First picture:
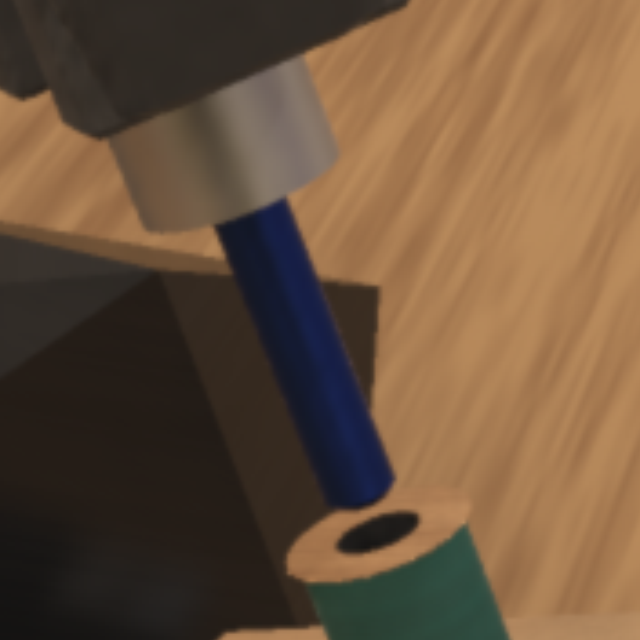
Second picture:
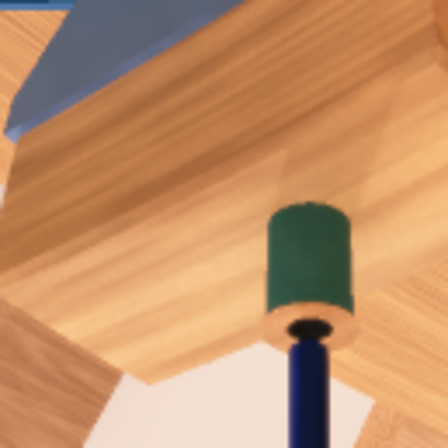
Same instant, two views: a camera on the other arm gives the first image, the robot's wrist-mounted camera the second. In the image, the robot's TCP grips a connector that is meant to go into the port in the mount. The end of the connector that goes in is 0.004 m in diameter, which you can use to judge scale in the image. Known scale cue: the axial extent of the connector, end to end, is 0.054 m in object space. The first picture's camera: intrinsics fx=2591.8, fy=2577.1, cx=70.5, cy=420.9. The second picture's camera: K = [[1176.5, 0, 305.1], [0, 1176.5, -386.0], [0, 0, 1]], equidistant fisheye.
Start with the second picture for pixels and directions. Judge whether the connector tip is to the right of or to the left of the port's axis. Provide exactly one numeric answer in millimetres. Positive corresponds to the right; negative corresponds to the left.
0
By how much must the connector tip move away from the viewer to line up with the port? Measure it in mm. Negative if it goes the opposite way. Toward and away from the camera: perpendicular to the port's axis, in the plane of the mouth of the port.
0
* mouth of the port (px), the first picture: [378, 533]
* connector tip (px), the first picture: [363, 499]
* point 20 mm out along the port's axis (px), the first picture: [244, 188]
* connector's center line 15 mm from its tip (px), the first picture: [261, 241]
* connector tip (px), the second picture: [308, 345]
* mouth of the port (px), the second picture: [309, 329]
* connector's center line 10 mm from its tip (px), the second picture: [309, 428]
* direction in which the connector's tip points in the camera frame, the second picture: [0.00, -0.37, 0.93]
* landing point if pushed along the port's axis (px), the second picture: [308, 328]
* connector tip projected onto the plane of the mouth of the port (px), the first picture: [377, 534]
